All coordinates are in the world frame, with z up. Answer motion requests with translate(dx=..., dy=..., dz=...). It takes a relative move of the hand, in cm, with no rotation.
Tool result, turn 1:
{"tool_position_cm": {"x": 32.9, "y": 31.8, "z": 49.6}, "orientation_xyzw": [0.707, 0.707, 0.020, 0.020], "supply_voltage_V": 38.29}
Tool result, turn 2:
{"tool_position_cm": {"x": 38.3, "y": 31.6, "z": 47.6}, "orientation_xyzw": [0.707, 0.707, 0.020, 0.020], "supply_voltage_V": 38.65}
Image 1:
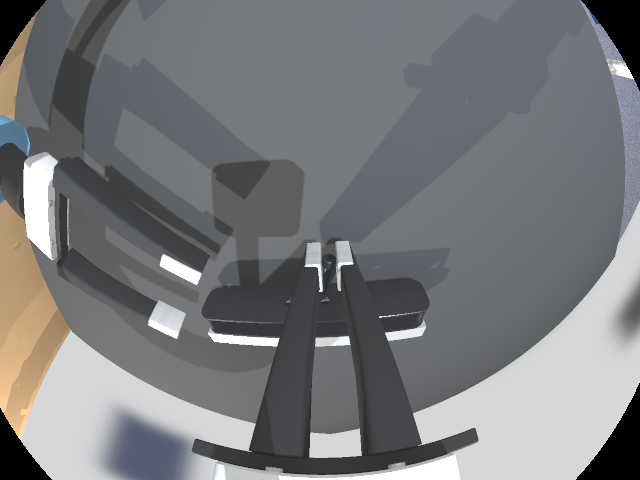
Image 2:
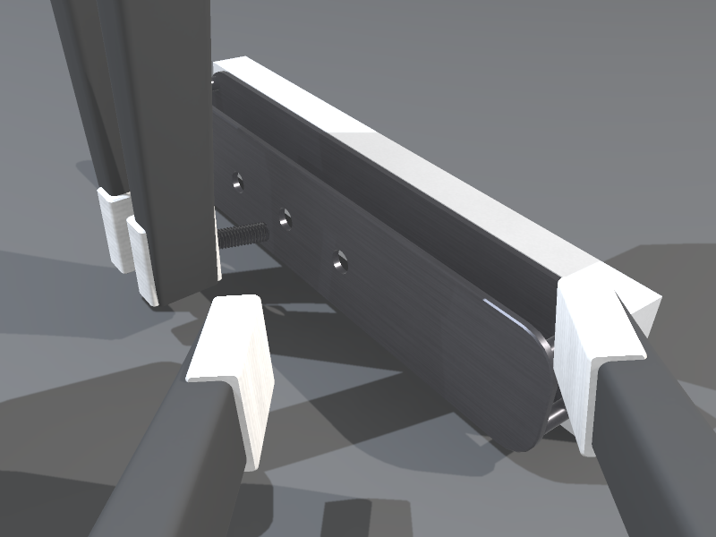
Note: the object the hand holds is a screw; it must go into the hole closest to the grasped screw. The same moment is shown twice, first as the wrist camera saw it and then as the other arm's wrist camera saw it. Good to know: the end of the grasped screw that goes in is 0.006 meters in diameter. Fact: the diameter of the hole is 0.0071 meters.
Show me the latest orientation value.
[0.707, 0.707, 0.020, 0.020]
